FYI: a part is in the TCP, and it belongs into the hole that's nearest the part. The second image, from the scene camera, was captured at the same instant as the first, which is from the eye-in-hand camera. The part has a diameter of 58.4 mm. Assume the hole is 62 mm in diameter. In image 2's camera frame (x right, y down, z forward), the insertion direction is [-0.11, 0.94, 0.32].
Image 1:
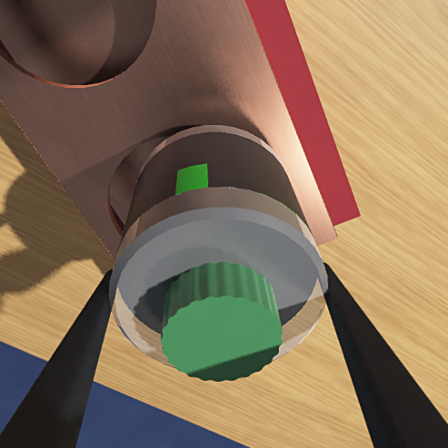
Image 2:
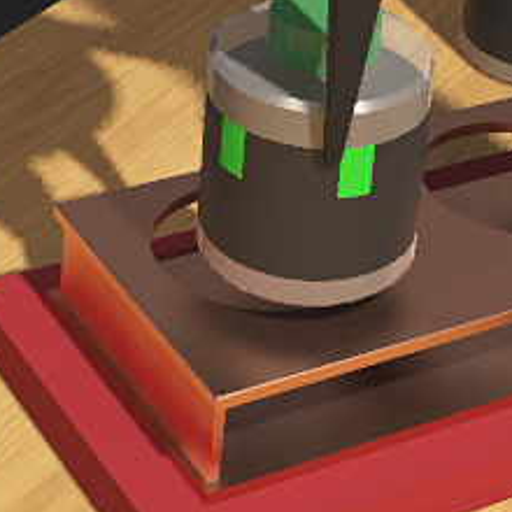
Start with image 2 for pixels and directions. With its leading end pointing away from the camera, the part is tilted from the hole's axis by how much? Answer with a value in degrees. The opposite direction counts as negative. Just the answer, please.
1.4
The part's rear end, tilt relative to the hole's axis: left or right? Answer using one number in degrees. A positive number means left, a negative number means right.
1.1
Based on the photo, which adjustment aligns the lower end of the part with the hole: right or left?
Left
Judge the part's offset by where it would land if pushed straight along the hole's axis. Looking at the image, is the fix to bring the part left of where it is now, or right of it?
The fix is to bring it left.
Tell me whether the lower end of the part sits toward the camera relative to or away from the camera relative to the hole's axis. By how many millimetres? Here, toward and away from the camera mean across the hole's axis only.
Toward, 10.6 mm
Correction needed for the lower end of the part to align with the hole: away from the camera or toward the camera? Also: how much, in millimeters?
Away, 10.6 mm
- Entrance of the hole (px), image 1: (183, 205)
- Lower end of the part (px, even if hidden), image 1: (212, 194)
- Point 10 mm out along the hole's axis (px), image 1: (181, 218)
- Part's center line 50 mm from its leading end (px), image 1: (218, 280)
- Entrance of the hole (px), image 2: (263, 243)
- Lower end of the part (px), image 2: (305, 244)
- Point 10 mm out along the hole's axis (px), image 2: (267, 211)
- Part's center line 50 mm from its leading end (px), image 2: (320, 80)
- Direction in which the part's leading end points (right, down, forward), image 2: [-0.09, 0.93, 0.35]
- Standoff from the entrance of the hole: 8.1 mm
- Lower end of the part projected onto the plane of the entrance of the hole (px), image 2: (302, 270)
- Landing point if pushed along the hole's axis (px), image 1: (212, 185)
